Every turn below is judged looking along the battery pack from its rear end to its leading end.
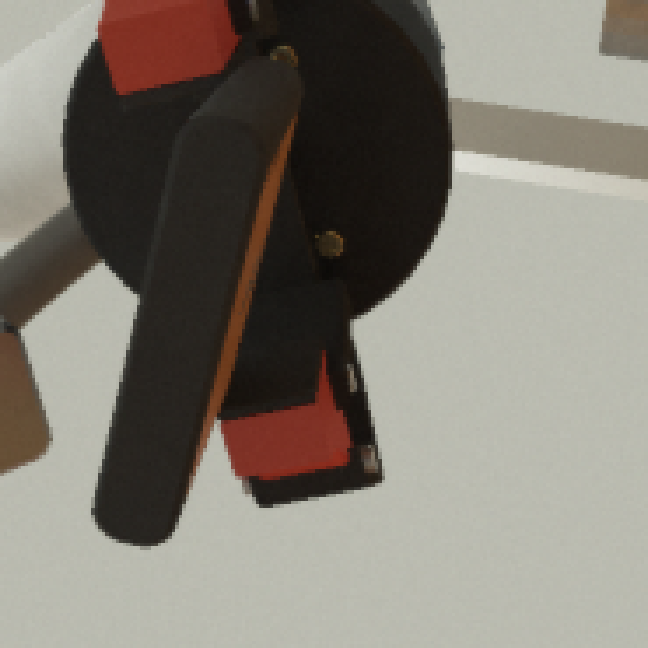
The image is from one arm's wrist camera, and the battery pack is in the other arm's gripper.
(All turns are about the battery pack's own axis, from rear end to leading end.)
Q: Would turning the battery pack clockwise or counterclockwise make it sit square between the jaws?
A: clockwise
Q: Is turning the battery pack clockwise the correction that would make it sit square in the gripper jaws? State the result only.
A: yes
